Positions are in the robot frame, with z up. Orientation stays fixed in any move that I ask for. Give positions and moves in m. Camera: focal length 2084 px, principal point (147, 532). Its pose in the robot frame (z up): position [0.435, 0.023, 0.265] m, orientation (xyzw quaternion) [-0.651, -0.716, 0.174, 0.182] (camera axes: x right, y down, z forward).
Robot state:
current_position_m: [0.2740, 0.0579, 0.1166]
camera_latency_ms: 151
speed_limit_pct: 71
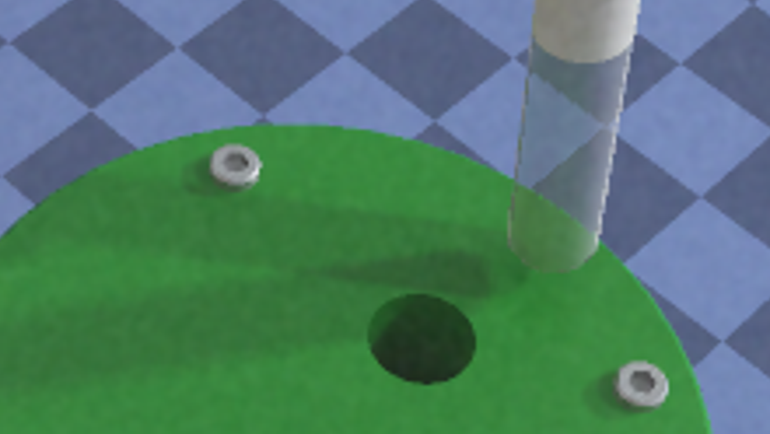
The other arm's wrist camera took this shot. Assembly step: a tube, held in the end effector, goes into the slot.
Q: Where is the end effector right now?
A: [0.2740, 0.0579, 0.1166]
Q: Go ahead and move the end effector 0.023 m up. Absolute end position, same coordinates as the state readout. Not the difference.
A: [0.2740, 0.0579, 0.1396]
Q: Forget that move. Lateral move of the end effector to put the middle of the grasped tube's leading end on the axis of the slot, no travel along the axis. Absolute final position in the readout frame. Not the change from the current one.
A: [0.2859, 0.0435, 0.1166]
